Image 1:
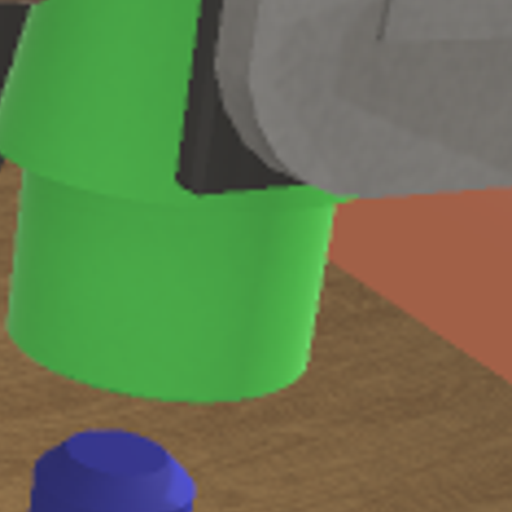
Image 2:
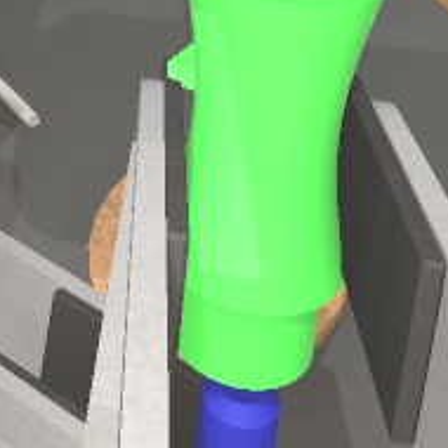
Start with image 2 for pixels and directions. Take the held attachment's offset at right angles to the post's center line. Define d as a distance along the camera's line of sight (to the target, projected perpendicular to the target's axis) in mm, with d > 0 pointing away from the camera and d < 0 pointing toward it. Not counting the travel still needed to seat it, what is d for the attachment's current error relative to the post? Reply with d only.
-0.9
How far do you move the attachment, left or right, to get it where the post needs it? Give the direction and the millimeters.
1.2 mm right
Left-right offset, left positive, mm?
1.2 mm
